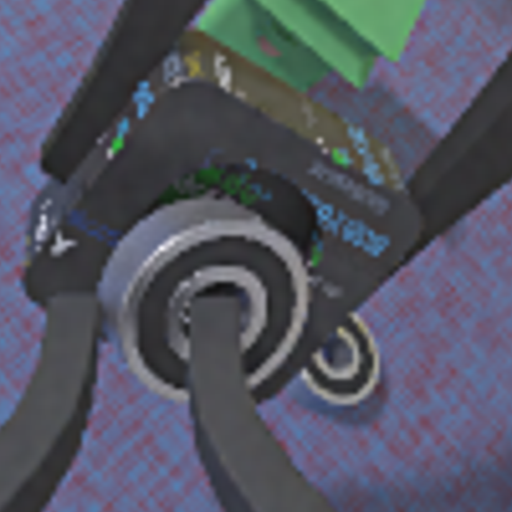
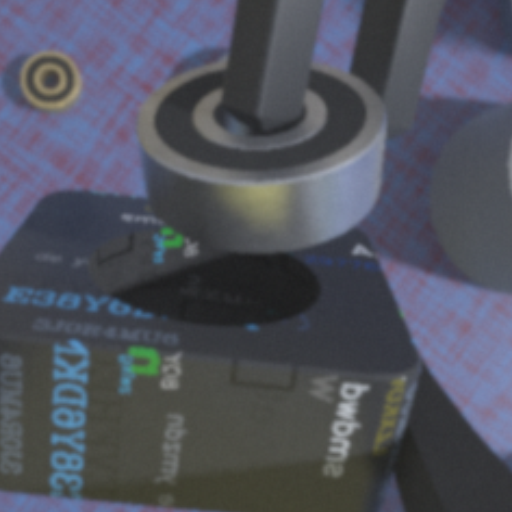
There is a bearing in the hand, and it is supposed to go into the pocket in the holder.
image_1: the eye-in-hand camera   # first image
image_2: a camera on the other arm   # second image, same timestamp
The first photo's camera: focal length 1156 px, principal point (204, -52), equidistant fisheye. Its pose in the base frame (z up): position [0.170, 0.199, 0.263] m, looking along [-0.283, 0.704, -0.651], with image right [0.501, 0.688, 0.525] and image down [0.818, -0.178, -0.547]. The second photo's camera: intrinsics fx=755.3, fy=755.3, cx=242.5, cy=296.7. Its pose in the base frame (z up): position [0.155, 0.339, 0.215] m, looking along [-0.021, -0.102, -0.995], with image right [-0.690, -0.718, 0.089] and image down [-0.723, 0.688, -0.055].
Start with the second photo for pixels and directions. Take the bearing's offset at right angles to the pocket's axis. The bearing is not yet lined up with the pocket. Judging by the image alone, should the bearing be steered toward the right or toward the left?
Toward the left
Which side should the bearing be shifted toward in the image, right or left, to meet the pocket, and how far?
Left, 6.0 mm
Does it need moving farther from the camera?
No.
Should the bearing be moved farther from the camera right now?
No
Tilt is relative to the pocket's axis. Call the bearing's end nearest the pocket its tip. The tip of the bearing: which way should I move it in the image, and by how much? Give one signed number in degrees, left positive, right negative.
9°
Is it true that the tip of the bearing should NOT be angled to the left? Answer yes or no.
no
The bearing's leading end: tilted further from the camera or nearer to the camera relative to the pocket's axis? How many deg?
18° further
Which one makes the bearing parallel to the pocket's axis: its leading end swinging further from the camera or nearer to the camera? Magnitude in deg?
18° nearer
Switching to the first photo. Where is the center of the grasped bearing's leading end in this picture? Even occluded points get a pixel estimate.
(192, 289)
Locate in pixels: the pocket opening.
(229, 245)
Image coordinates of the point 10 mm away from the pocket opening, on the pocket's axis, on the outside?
(235, 278)
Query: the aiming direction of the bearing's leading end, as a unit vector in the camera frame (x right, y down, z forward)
[-0.39, -0.15, 0.91]
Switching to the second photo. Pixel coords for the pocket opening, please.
(206, 271)
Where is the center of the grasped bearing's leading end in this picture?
(261, 178)
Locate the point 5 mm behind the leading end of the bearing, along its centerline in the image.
(260, 147)
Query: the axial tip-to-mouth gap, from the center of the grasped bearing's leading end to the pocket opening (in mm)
13.1
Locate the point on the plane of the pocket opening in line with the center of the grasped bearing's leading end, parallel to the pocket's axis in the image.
(249, 265)
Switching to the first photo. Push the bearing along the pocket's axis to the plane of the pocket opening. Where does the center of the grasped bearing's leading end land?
(187, 245)
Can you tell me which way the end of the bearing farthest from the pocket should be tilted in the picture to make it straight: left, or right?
Left
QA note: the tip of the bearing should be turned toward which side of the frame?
Right
